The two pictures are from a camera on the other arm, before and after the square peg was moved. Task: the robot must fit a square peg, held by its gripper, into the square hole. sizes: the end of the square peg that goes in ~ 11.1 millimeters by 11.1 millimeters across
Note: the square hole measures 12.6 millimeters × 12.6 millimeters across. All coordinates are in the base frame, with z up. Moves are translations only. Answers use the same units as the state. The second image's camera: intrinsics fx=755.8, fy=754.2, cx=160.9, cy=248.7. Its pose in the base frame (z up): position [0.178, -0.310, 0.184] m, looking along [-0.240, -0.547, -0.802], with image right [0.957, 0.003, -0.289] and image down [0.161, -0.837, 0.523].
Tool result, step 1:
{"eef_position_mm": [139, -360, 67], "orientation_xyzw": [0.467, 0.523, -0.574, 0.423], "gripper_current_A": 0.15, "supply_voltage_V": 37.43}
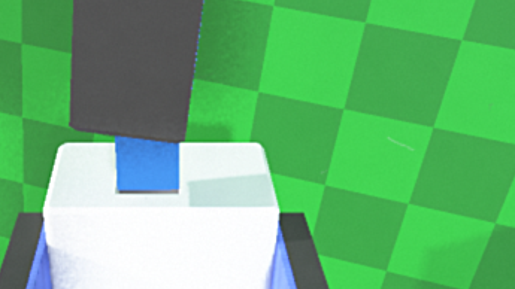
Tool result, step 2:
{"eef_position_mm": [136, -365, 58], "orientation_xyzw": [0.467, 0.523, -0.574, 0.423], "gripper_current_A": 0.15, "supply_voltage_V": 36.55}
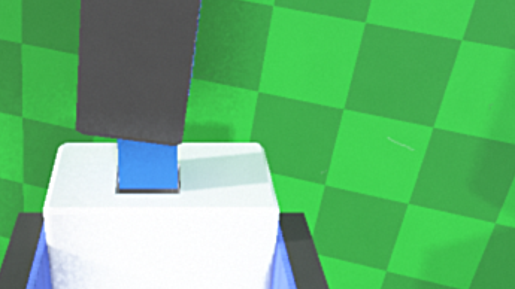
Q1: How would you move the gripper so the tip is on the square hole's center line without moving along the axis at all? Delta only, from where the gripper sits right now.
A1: [0, 0, 0]

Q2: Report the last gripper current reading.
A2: 0.15 A
